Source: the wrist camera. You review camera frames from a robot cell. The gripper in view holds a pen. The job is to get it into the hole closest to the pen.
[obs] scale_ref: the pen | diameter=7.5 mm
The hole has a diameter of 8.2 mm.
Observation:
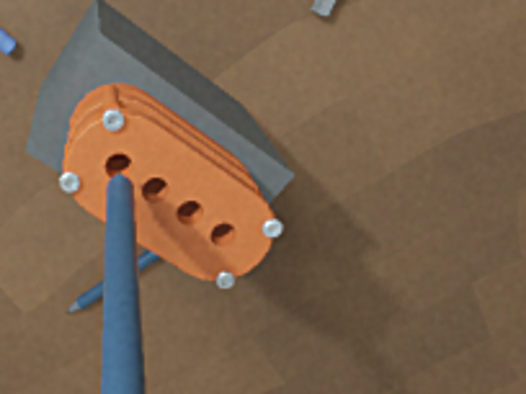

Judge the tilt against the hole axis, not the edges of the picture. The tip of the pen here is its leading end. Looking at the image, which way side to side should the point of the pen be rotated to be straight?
Left
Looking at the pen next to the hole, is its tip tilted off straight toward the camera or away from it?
Its tip is tilted off toward the camera.
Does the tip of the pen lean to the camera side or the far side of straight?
It leans to the camera side, by 1.6°.
